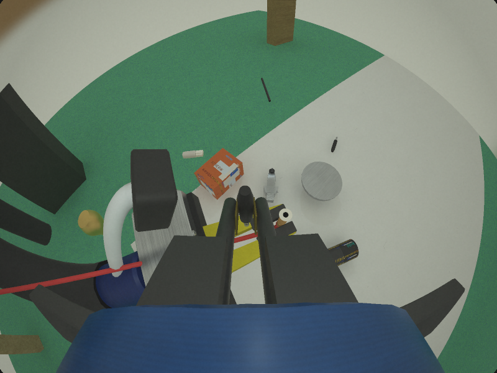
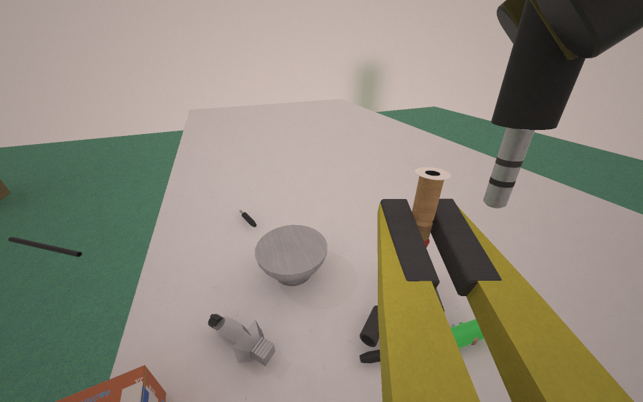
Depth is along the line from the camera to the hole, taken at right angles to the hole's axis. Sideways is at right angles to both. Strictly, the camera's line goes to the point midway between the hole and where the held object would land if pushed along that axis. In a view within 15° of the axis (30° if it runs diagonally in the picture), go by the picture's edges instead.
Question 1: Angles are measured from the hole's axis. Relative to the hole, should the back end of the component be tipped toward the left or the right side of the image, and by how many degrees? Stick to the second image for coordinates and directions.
Toward the right side, 2 degrees
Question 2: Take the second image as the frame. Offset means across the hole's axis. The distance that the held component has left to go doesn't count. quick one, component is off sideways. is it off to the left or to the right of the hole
to the right
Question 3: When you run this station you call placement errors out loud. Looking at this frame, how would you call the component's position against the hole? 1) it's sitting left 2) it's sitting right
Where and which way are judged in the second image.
2
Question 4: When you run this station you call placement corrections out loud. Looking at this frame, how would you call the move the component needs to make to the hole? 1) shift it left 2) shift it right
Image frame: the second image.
1
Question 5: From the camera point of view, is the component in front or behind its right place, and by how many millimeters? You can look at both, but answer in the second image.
In front, 26.3 mm
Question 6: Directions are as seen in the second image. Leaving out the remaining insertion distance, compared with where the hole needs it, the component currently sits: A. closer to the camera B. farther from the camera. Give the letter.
A
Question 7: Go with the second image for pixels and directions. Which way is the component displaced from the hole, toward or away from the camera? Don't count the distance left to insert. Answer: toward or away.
toward
